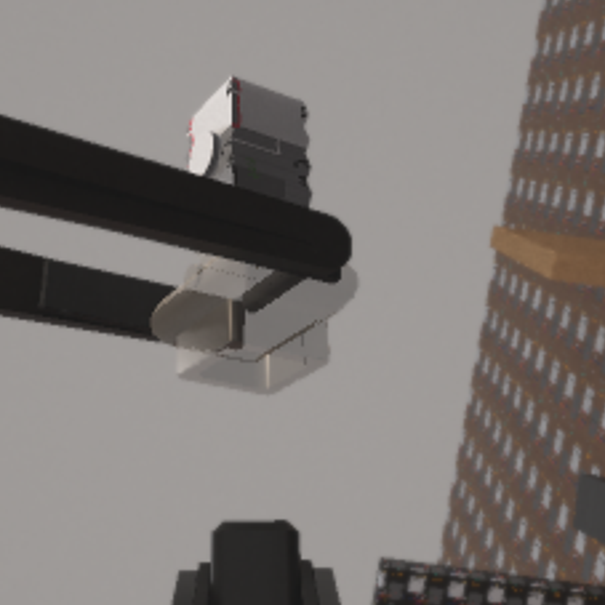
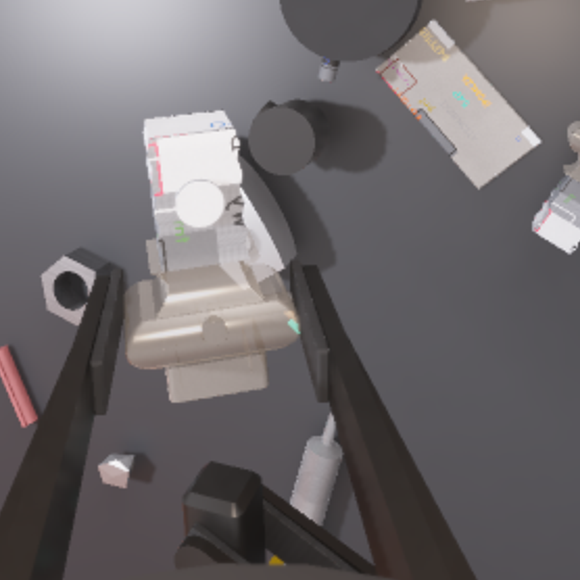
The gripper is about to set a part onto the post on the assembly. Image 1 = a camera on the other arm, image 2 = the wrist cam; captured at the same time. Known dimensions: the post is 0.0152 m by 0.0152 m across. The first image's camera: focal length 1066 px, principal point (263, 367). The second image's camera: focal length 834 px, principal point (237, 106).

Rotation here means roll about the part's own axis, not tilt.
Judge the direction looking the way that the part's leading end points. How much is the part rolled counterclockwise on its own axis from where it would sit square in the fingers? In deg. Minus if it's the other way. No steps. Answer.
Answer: 6

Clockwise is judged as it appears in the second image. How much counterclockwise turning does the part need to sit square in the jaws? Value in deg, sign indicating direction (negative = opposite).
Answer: -6

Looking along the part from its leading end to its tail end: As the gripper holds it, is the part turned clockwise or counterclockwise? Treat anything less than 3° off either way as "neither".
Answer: Clockwise

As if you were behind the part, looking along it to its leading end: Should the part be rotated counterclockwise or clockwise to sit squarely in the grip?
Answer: Clockwise
